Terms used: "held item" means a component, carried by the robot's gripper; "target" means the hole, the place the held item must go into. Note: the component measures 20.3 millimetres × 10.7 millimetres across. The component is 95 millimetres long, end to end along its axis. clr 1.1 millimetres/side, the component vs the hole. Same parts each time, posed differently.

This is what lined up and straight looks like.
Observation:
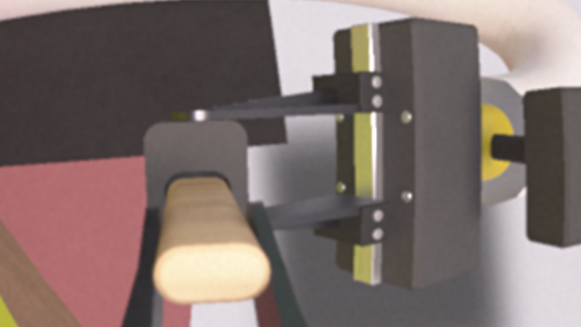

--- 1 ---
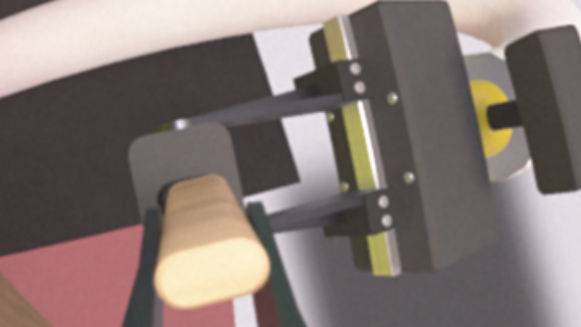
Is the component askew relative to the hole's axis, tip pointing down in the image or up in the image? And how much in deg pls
Up, 7 deg
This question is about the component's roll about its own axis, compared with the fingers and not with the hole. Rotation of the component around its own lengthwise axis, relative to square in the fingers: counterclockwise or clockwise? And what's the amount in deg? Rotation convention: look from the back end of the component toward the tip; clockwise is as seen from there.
Counterclockwise, 12 deg
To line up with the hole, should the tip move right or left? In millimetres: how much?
Left, 2.7 mm
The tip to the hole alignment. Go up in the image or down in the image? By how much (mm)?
Down, 1.5 mm

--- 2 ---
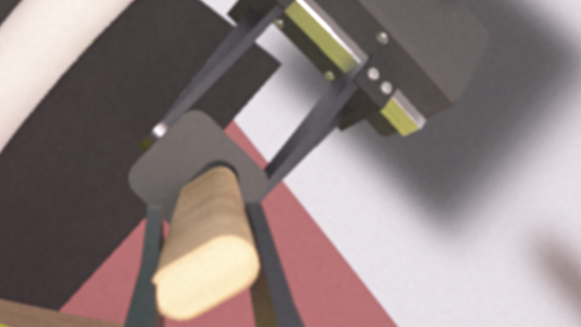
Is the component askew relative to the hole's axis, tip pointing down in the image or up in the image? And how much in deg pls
Up, 1 deg
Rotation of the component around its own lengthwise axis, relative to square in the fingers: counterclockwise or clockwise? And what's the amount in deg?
Counterclockwise, 30 deg
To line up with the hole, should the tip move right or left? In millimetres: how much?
Right, 0.3 mm
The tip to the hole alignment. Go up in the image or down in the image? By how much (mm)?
Down, 0.2 mm

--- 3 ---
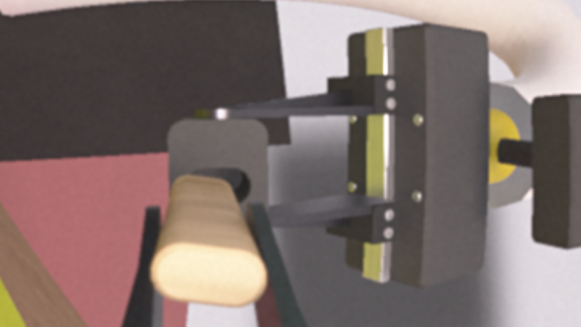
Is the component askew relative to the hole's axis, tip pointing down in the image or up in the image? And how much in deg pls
0 deg
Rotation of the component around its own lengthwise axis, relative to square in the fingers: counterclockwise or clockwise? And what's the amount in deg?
Clockwise, 10 deg
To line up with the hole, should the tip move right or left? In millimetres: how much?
Right, 6.4 mm
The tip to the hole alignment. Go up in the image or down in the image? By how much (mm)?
Up, 0.1 mm

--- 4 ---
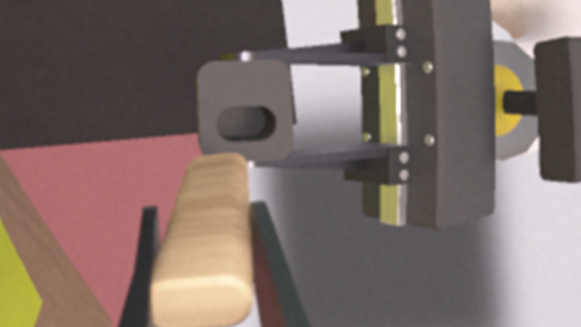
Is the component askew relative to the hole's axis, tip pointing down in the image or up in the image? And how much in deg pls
Up, 8 deg
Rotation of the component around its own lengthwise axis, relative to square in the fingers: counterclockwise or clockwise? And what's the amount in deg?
Counterclockwise, 6 deg
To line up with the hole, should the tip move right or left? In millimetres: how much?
Right, 12.5 mm
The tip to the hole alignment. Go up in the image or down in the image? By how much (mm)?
Up, 13.8 mm

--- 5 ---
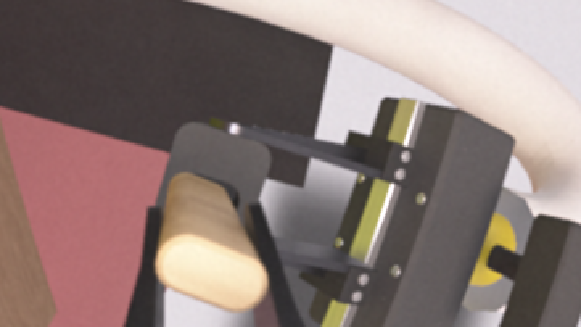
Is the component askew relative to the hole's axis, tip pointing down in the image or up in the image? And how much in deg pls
Up, 1 deg
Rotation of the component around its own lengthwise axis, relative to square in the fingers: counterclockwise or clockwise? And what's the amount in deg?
Clockwise, 25 deg
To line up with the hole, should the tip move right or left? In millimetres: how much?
Right, 3.3 mm
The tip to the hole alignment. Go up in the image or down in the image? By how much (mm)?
Down, 2.8 mm

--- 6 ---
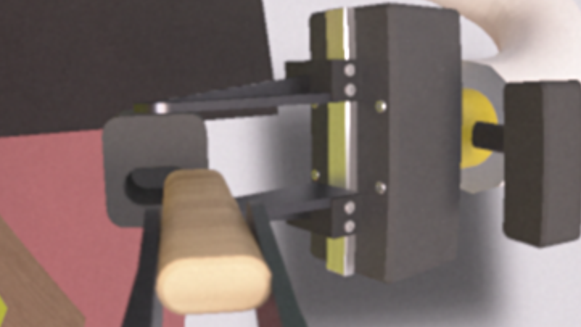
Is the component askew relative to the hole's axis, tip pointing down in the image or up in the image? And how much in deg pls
0 deg
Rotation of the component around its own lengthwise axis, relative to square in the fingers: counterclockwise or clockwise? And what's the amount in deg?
0 deg
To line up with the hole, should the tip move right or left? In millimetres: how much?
Left, 12.7 mm
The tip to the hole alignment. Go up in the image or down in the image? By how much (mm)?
Down, 0.9 mm

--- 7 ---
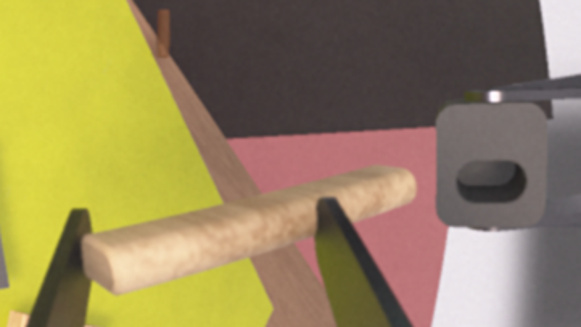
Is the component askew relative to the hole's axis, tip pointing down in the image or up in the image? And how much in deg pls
Up, 4 deg
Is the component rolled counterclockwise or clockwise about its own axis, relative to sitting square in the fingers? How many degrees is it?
Counterclockwise, 4 deg
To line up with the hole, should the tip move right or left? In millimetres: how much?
Right, 31.1 mm
